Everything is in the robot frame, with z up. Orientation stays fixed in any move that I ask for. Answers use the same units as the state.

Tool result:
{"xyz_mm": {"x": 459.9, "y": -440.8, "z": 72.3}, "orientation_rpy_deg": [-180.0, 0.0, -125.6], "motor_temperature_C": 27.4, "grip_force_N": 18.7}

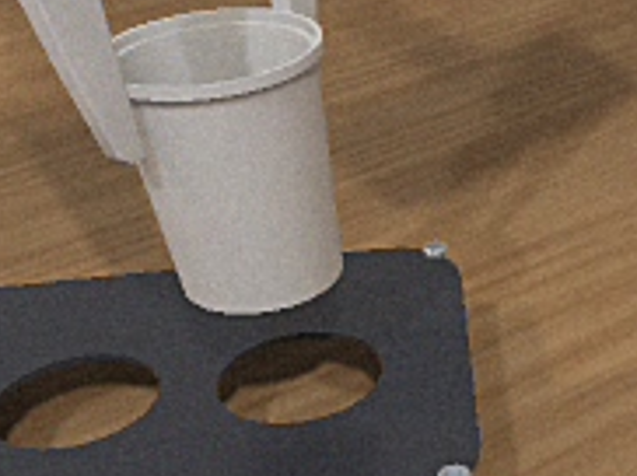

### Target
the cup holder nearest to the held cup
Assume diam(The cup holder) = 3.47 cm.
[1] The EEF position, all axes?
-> {"x": 459.9, "y": -440.8, "z": 72.3}
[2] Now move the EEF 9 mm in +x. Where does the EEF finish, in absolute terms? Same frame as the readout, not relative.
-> {"x": 468.9, "y": -440.8, "z": 72.3}
